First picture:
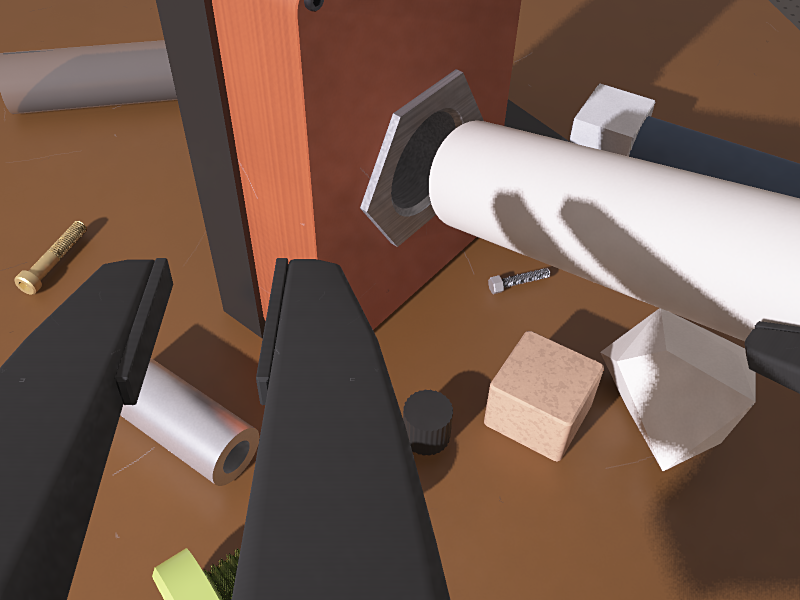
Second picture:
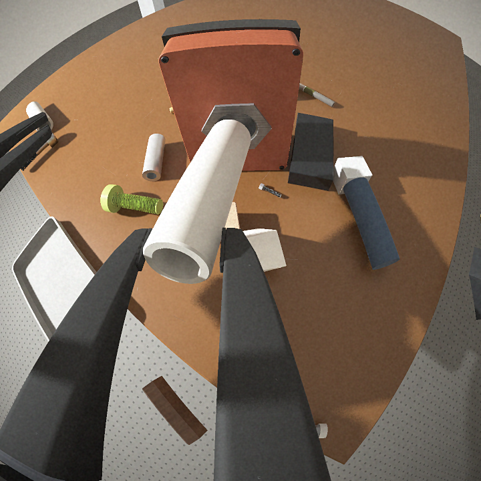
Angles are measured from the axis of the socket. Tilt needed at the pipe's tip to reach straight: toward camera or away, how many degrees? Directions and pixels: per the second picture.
Toward, 18°

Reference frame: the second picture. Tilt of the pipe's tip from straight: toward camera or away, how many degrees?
Away, 18°

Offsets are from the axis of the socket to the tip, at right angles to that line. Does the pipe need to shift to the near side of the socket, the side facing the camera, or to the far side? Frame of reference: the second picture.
far

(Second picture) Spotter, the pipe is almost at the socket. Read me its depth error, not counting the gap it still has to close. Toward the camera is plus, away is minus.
+7.8 mm

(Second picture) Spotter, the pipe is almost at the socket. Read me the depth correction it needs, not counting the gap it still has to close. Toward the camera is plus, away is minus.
-7.8 mm

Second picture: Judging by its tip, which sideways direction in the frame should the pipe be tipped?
Left

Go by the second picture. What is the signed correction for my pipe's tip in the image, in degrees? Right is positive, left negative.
-11°

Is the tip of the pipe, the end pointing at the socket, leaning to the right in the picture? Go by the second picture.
Yes

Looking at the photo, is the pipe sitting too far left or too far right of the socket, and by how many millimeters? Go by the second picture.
Too far left, 4.9 mm

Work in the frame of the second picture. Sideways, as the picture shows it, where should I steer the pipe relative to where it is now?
Further right
